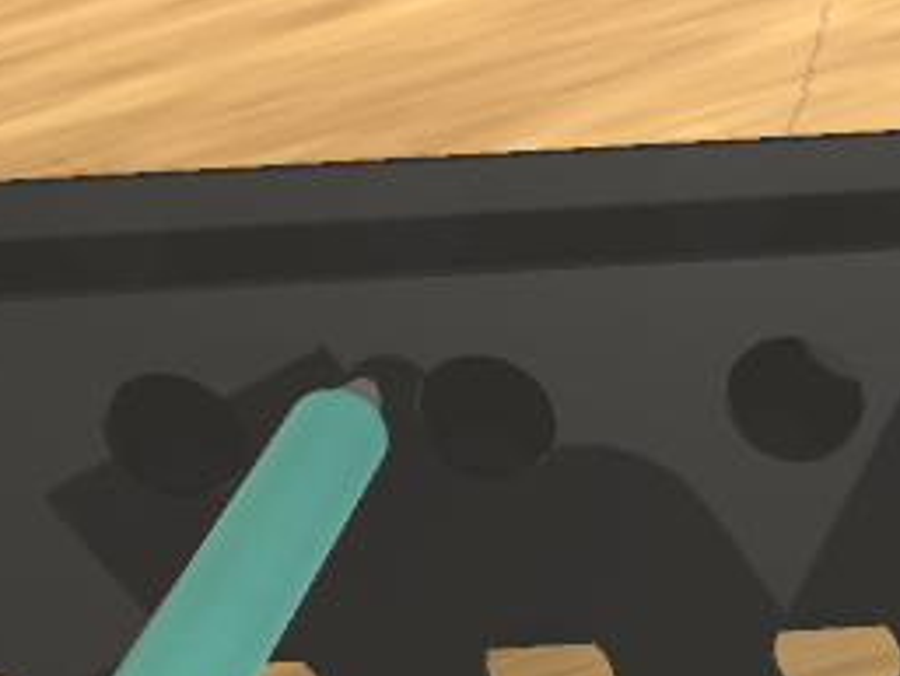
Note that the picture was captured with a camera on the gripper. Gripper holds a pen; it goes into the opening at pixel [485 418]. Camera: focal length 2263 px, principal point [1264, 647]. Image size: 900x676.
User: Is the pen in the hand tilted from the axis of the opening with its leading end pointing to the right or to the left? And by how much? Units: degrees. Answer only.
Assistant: 1° left
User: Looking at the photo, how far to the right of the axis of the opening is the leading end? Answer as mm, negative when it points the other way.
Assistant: -9.2
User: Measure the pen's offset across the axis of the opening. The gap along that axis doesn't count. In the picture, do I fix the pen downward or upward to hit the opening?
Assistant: Fix it downward in the picture.
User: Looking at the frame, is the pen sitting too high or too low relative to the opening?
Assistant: Too high
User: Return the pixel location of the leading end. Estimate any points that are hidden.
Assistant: [373, 377]
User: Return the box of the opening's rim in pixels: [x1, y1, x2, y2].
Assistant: [415, 355, 556, 479]
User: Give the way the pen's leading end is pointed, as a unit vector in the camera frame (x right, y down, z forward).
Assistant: [-0.07, -0.52, 0.85]
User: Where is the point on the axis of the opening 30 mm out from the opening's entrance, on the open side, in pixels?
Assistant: [401, 567]
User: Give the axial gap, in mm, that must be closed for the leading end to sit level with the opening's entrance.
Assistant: 2.0 mm
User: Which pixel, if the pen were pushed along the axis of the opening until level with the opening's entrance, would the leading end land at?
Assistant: [378, 368]
